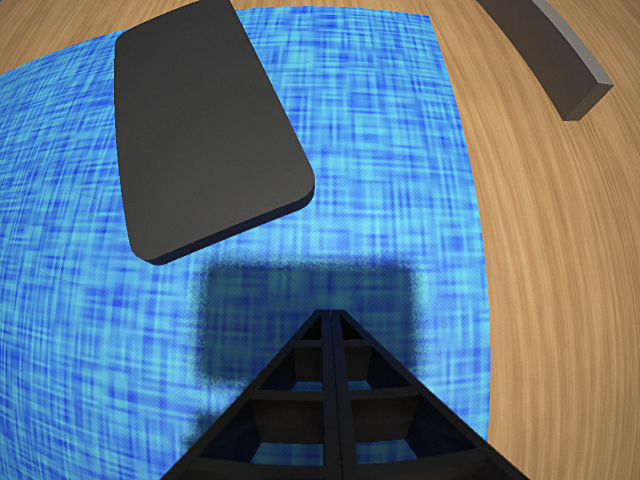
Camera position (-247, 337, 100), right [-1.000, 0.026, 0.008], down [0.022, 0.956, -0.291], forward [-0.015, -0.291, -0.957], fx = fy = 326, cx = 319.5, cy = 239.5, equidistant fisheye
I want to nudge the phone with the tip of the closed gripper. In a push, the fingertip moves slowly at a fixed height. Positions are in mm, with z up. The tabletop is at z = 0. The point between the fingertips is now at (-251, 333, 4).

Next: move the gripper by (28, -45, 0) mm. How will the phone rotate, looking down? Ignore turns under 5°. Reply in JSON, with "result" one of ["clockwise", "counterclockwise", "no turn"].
{"result": "no turn"}

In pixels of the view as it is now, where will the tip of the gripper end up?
(241, 182)

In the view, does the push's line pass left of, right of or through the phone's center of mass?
Through it

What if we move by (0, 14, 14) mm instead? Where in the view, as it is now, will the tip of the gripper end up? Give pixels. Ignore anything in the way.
(333, 374)
